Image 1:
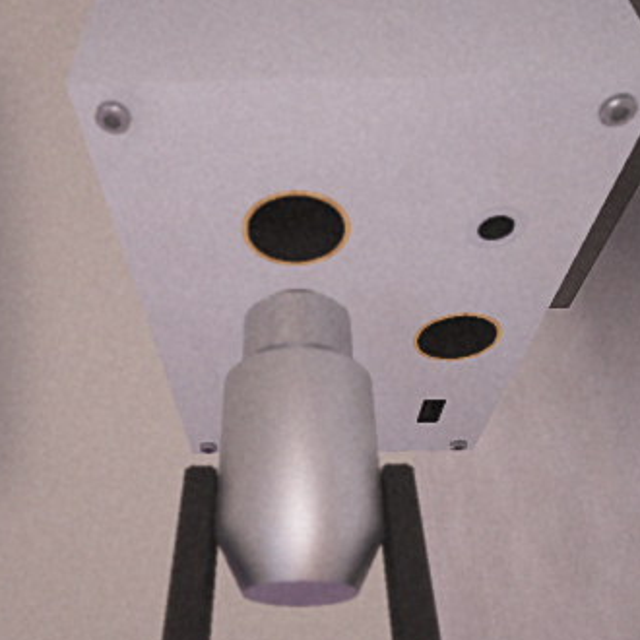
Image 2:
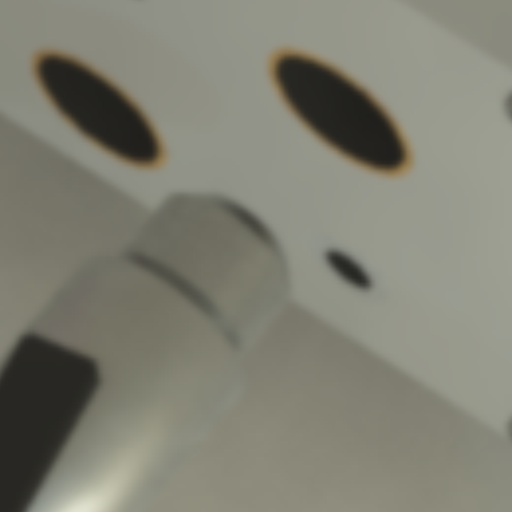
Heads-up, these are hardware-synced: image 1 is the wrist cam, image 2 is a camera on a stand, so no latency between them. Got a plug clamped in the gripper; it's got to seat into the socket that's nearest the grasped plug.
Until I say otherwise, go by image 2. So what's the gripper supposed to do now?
It's lined up and straight, so push it straight in.
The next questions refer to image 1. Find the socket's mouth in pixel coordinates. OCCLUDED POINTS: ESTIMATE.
[296, 230]
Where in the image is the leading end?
[297, 311]
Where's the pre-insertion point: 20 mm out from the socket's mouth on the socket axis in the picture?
[297, 322]
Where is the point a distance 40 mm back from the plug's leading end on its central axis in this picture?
[300, 570]
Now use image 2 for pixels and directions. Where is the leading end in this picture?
[242, 231]
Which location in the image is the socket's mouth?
[340, 112]
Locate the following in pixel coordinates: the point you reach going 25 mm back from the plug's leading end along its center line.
[100, 400]
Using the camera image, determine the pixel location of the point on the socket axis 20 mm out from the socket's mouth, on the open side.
[228, 245]
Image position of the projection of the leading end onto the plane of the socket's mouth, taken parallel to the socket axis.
[341, 113]
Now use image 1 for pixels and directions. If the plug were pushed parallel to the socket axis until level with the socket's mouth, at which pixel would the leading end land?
[296, 230]
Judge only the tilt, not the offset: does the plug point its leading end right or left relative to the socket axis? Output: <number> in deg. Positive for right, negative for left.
0
